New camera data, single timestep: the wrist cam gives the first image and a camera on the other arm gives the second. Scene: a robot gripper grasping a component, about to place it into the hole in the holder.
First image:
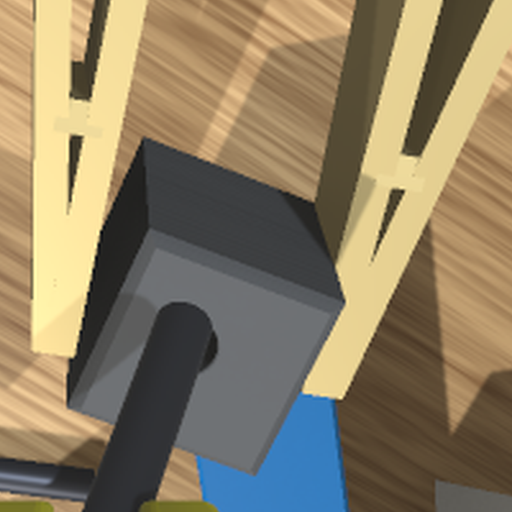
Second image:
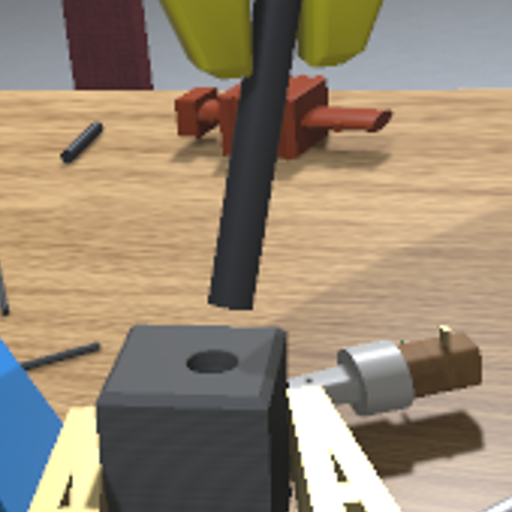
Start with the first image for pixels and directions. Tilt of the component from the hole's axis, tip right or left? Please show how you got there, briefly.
Tip at (183, 325)
20 mm back along its center line: (130, 472)
If it were straight, that would be at (194, 436)
The difference has a component of 67.8 px left
At about 12.42 px/mm, that's 67.8 / 12.42 = 5.5 mm
Its rear end leans asin(5.5 / 20) = 16° that way, so its tip points right
Answer: right
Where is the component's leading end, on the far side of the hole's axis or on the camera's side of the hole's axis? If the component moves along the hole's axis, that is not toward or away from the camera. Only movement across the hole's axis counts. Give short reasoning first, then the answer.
The first image: tip at (183, 325), hole at (185, 346)
The second image: tip at (230, 305), hole at (212, 361)
Let g be the gap along the axis, d the offset away from the first image's camera, and s the offset to the right in the first image
s ≈ 0.1 mm
In the first image it looks -2.0 mm out along the axis: 0.46 g + 0.89 d = -2.0
In the second image it looks 6.2 mm out along the axis: 0.89 g + 0.43 d - 0.14 s = 6.2
Solving: g = 10.8 mm, d = -7.8 mm
Answer: camera's side
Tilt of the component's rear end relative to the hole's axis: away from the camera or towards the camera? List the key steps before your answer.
Tip at (183, 325)
20 mm back along its center line: (130, 472)
If it were straight, that would be at (194, 436)
The difference has a component of 36.9 px away from the camera
At about 10.76 px/mm, that's 36.9 / 10.76 = 3.4 mm
Its rear end leans asin(3.4 / 20) = 10° that way, so its tip points towards the camera
Answer: away
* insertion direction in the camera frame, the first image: [0.00, -0.41, 0.91]
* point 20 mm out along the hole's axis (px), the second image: (203, 207)
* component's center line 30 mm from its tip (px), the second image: (272, 38)
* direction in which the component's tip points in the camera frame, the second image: [-0.14, 0.97, 0.21]
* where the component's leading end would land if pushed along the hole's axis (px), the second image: (234, 388)
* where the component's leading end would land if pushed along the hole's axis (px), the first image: (179, 275)
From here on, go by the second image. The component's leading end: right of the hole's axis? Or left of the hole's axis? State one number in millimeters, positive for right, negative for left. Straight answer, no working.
+2.4
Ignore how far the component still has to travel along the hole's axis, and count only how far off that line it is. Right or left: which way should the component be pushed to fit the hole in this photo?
It should be pushed to the left.
